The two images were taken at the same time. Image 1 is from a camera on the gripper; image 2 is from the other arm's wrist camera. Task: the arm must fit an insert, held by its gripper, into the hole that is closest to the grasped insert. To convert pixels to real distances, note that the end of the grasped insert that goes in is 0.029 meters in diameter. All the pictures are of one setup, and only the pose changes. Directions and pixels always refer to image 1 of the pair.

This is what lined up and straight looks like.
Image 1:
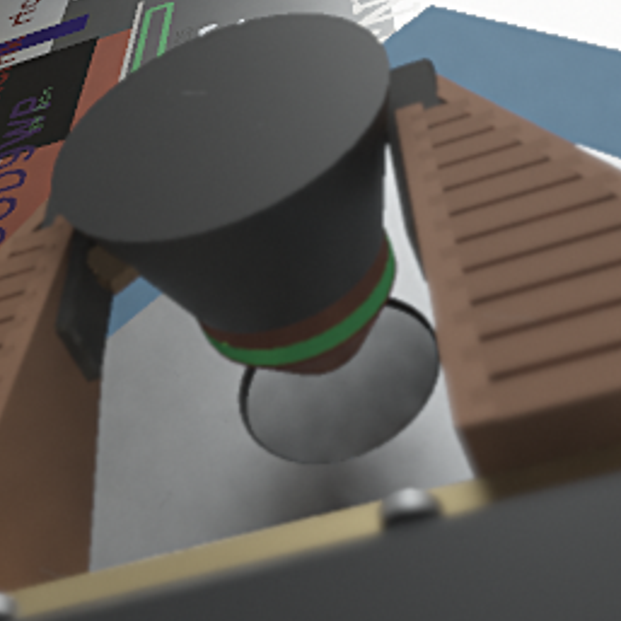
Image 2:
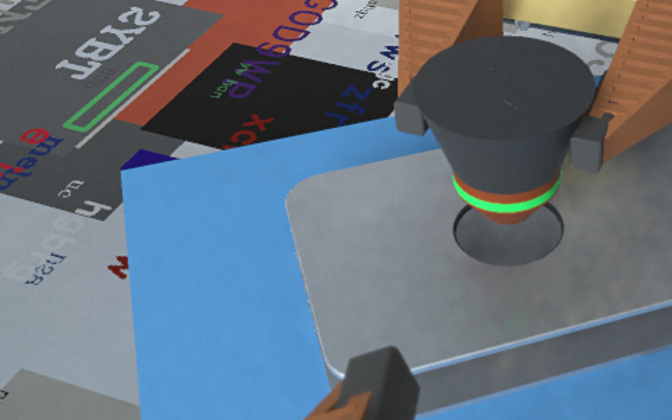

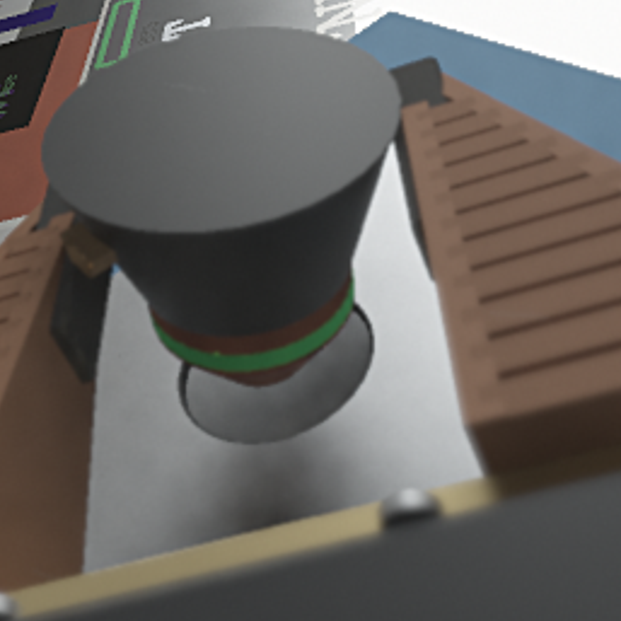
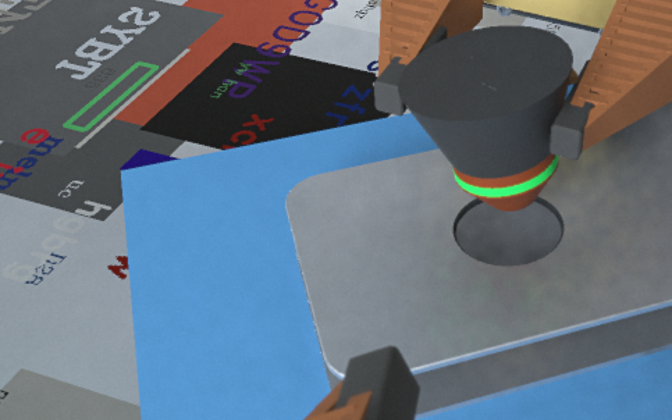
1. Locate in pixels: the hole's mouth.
[274, 358]
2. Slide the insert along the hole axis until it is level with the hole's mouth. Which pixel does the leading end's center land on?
[276, 384]

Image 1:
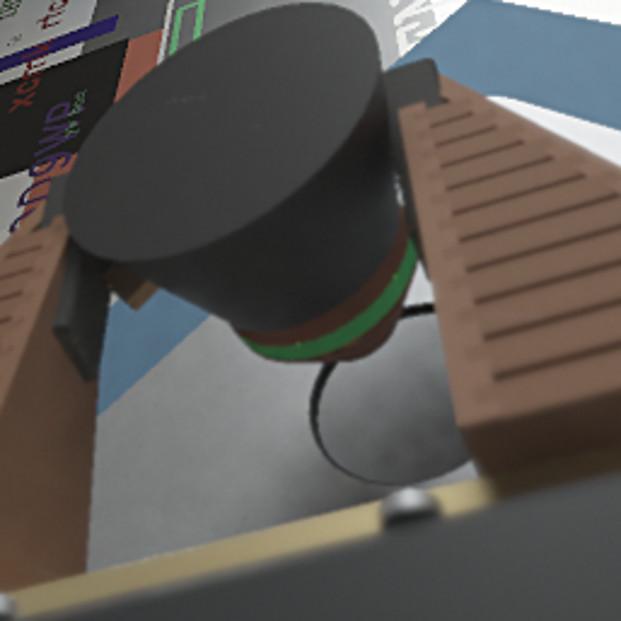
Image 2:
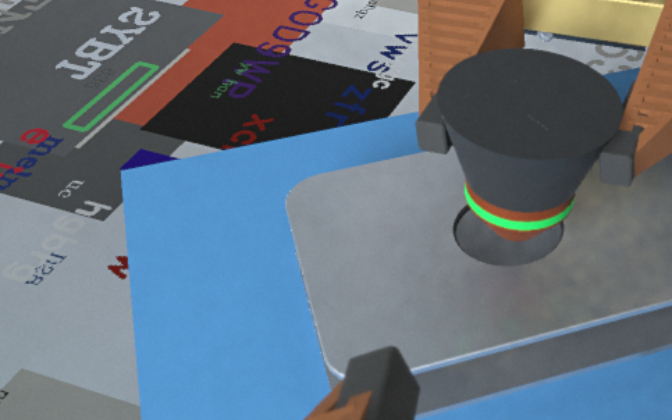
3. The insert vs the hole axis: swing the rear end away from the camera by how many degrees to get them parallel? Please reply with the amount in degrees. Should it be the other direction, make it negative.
0.2
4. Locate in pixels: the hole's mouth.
[411, 386]
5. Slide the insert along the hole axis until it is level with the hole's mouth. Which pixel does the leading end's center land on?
[376, 360]

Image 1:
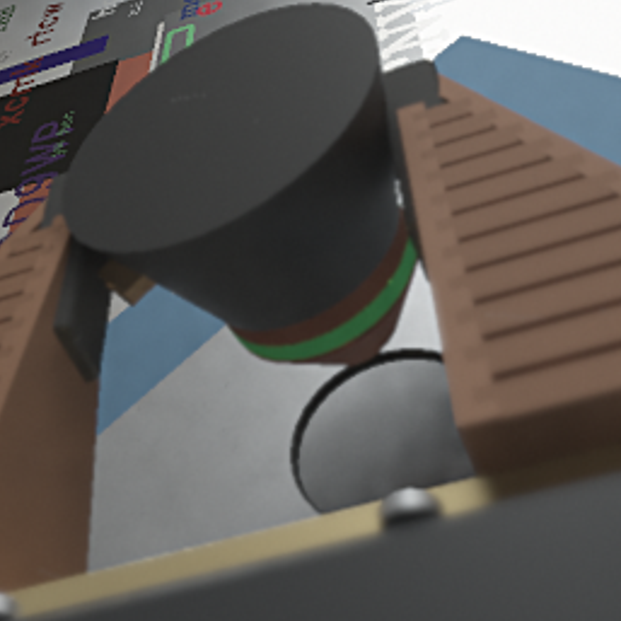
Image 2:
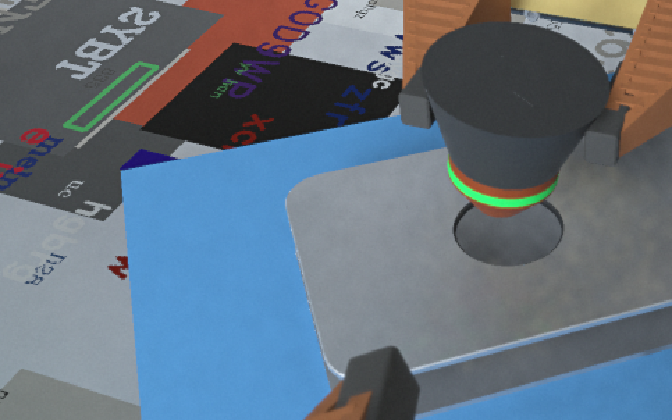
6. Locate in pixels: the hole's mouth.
[391, 432]
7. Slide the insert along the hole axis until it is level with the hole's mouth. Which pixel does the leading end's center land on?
[388, 398]

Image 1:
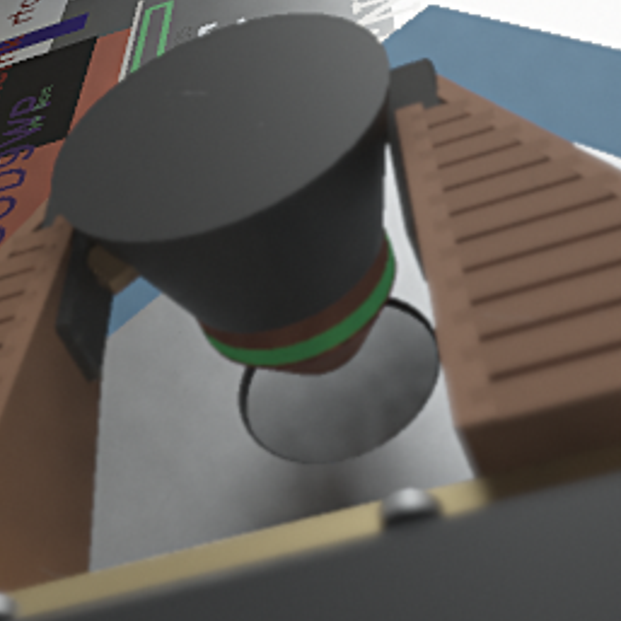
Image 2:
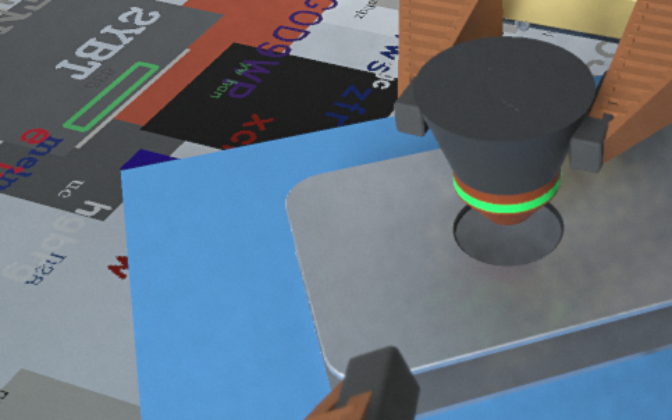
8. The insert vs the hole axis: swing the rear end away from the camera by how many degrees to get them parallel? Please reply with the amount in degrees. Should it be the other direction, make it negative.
-0.1
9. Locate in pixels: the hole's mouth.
[337, 371]
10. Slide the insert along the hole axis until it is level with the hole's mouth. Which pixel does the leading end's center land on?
[337, 371]
